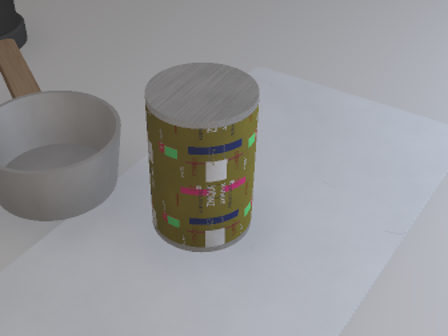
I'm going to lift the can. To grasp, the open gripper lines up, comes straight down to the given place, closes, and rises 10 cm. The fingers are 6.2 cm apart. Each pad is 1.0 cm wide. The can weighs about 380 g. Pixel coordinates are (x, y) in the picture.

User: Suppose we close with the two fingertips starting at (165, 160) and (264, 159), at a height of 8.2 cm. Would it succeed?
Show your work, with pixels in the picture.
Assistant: Way in: clear.
The fingers overlap it by 2.8 cm from their tips.
They meet a corner or a slope.
That's too steep for friction to hold.
Answer: No
